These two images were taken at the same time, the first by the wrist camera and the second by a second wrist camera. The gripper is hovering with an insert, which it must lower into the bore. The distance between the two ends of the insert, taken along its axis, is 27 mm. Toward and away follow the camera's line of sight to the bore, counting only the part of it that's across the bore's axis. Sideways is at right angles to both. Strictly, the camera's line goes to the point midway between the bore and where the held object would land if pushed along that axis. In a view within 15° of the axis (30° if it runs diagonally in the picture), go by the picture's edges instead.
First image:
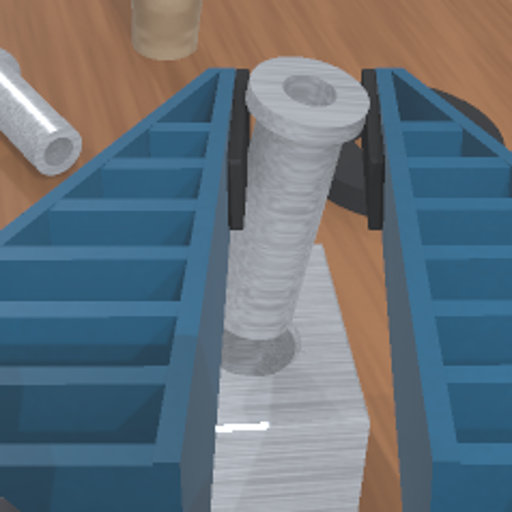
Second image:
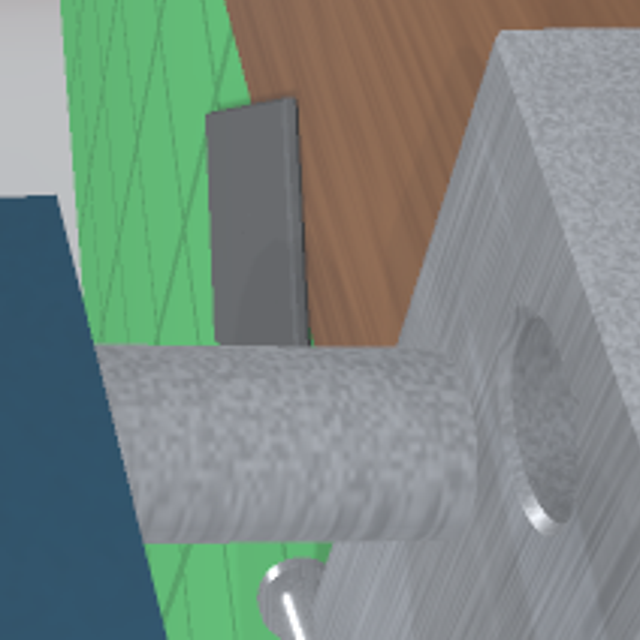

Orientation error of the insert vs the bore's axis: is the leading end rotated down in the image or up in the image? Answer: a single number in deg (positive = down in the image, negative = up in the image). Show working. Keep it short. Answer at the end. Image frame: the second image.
Leading end at (436,442)
10 mm back along its center line: (238,442)
If it were straight, that would be at (231,447)
The difference has a component of 5.3 px up in the image
At about 22.56 px/mm, that's 5.3 / 22.56 = 0.2 mm
Its back end leans asin(0.2 / 10) = 1° that way, so its leading end points down in the image
Answer: 1

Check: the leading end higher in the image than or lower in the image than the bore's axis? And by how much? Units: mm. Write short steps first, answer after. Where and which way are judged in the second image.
Leading end at (436,442), bore at (534,418)
Gap along the axis ≈ 5.0 mm
Pushed straight in, it lands at (537,440)
Its miss has a component of 21.7 px down in the image
Scale that way ≈ 22.16 px/mm
Offset = 21.7 / 22.16 = 1.0 mm
Answer: lower, 1.0 mm

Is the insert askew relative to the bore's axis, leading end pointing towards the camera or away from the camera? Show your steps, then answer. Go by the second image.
If it were straight, the insert would be seen about 74° from end-on
It's seen about 66° from end-on
Its back end leans 74 - 66 = 8° towards the camera, so its leading end points away from the camera
Answer: away

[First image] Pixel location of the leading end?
(251,308)

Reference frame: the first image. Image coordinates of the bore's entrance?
(252,340)

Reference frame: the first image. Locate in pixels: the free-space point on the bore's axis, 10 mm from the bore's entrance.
(258,264)

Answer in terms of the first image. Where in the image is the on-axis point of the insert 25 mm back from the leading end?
(304,111)

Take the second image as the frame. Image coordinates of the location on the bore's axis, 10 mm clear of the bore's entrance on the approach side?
(331,423)

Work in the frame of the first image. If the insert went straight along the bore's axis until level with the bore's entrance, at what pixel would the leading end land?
(248,346)
